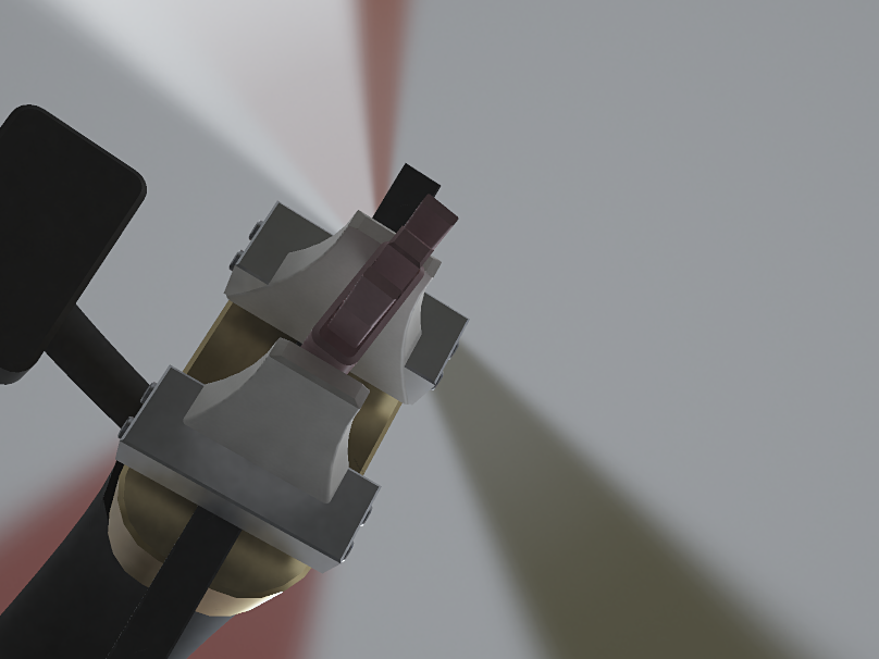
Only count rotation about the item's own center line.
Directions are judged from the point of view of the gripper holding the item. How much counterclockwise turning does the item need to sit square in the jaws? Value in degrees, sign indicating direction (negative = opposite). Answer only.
-7
